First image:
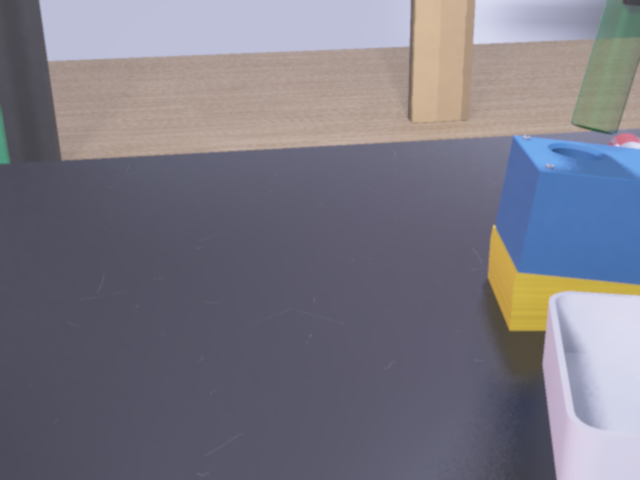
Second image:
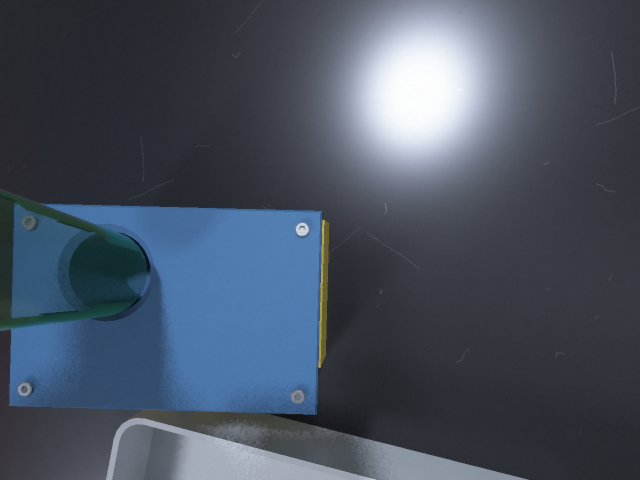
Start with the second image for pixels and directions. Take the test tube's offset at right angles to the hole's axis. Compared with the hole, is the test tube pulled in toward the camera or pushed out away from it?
Pulled in
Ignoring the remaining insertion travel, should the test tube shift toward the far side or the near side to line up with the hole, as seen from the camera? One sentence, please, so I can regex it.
It should shift toward the far side.
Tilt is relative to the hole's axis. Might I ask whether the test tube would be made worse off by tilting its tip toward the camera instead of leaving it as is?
No
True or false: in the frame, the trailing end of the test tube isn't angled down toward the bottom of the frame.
True
